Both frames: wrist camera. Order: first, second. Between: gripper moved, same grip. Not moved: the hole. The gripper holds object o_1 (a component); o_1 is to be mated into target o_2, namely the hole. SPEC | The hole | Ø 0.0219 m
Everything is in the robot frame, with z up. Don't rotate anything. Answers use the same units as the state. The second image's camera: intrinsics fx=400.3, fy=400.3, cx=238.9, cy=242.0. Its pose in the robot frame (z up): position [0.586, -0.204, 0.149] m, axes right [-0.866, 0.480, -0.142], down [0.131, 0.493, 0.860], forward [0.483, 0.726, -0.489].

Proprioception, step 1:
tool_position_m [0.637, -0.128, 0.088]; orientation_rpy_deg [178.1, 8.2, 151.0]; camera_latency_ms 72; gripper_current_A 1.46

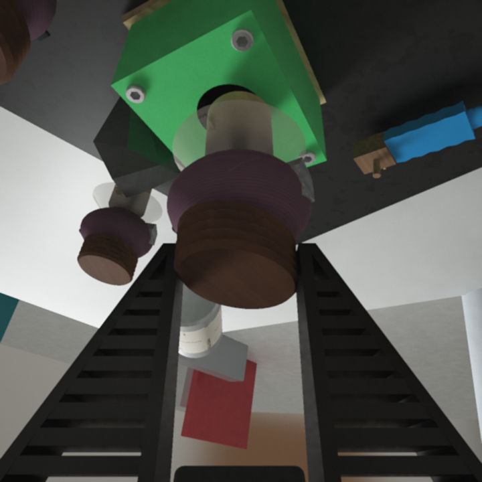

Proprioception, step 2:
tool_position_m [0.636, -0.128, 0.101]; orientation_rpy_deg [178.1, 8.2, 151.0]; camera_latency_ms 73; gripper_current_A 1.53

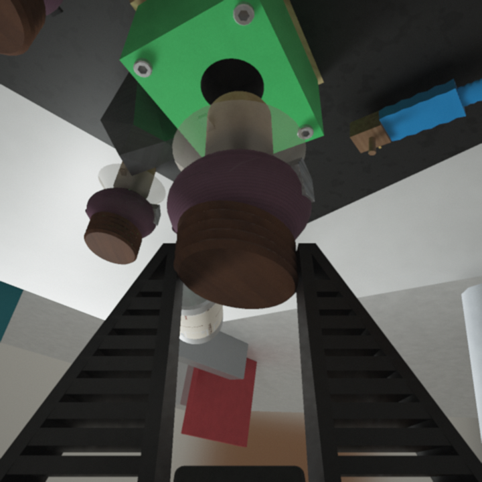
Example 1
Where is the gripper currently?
[0.636, -0.128, 0.101]

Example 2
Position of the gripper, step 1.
[0.637, -0.128, 0.088]
